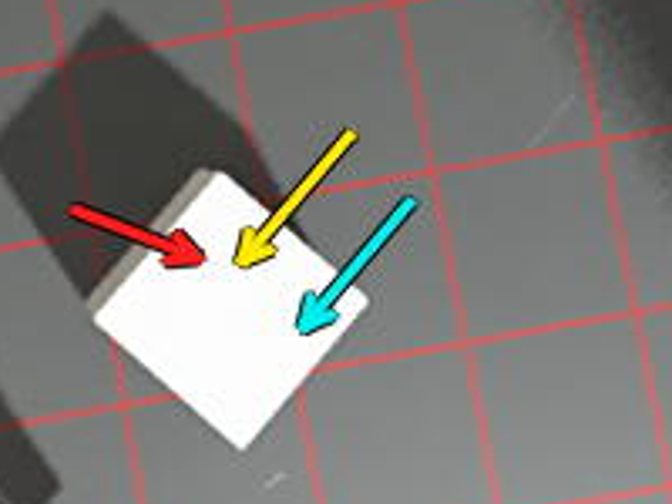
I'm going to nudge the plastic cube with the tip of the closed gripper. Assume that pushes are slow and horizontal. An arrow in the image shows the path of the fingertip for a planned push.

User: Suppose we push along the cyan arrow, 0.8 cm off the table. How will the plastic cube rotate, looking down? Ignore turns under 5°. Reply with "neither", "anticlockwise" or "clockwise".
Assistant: clockwise
